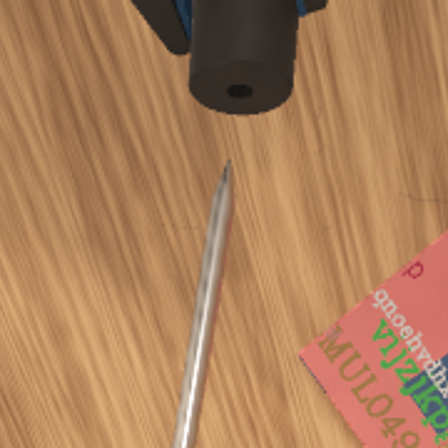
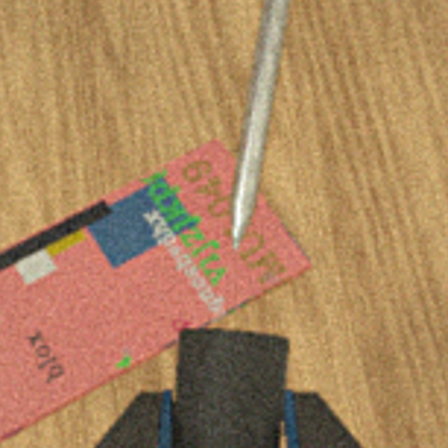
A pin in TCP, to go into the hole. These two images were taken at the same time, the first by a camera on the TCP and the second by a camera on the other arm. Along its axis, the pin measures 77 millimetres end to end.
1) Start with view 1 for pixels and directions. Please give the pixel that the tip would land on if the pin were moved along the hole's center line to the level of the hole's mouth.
[235, 77]

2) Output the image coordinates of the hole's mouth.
[240, 91]

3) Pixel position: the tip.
[229, 160]

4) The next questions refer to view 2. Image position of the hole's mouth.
[234, 333]

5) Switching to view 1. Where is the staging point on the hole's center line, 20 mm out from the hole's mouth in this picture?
[229, 240]

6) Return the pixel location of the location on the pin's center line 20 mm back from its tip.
[206, 307]

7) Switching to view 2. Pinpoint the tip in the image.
[235, 249]

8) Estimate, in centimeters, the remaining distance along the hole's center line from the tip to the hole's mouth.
1.05 cm

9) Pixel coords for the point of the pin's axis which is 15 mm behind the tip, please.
[254, 132]

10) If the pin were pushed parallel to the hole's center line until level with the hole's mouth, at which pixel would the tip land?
[228, 330]

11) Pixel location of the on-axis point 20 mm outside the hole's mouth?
[247, 184]

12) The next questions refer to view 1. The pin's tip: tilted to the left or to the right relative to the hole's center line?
Right

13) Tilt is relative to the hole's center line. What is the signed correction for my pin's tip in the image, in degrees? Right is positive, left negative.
-5°

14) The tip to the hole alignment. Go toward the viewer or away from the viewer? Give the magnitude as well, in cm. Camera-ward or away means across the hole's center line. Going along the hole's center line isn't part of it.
0.37 cm away

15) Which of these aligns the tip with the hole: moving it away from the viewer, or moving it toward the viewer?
Away
